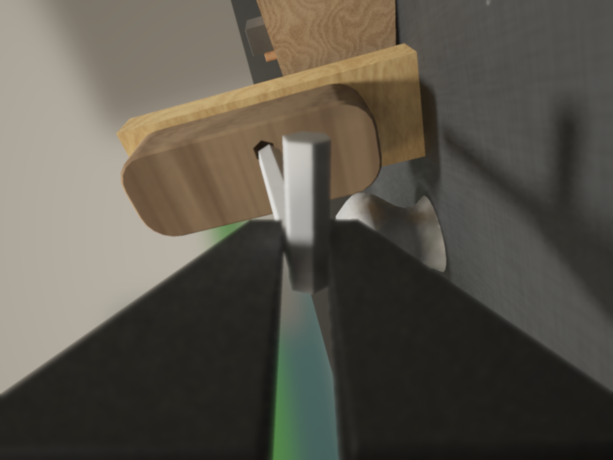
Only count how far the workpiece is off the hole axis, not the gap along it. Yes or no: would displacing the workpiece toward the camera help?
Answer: No

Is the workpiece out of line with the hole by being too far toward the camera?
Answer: Yes

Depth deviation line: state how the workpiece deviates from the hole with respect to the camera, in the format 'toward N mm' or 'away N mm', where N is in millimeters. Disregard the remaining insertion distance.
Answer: toward 2 mm

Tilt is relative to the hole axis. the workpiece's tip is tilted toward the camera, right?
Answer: no

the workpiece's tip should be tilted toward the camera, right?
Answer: yes

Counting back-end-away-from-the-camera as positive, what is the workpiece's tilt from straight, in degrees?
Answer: -7.3 degrees

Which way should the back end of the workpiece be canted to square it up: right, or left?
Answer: It should be canted left.

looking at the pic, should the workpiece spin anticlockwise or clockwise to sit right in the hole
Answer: anticlockwise

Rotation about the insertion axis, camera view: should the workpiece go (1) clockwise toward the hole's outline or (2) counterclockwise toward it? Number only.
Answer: 2

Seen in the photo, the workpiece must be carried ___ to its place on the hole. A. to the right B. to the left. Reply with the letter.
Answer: B

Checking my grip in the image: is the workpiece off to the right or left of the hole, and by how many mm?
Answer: Right, 2 mm
